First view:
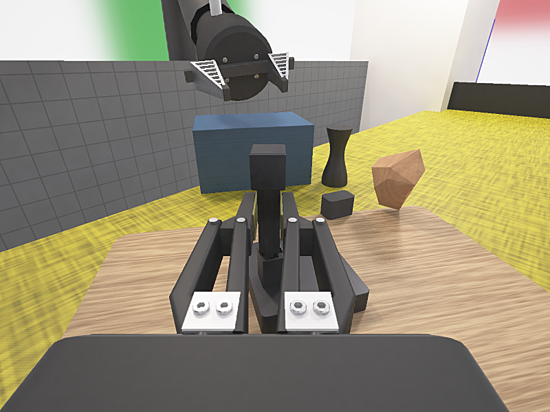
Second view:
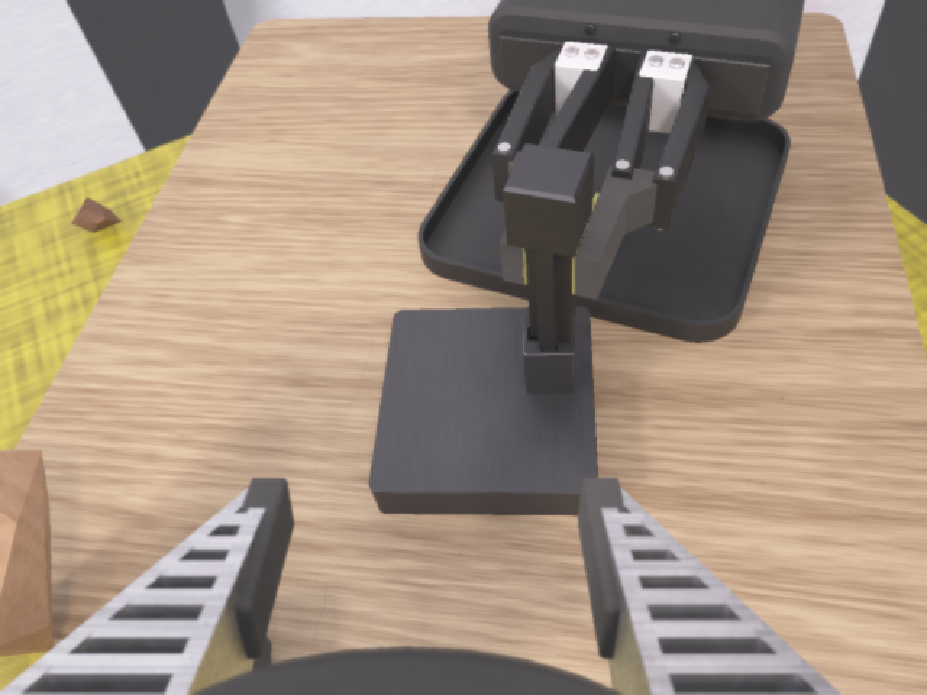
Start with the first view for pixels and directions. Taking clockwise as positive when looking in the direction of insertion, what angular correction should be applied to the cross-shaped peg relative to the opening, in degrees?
-17°

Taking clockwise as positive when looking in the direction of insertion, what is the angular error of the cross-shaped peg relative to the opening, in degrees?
17°

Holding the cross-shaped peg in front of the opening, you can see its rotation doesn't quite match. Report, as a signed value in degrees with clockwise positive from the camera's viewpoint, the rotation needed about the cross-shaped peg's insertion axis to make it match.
-17 degrees

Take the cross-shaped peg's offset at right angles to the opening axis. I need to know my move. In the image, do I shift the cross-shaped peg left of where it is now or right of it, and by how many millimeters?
Right of it, 1.6 mm

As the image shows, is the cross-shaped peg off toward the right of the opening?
No
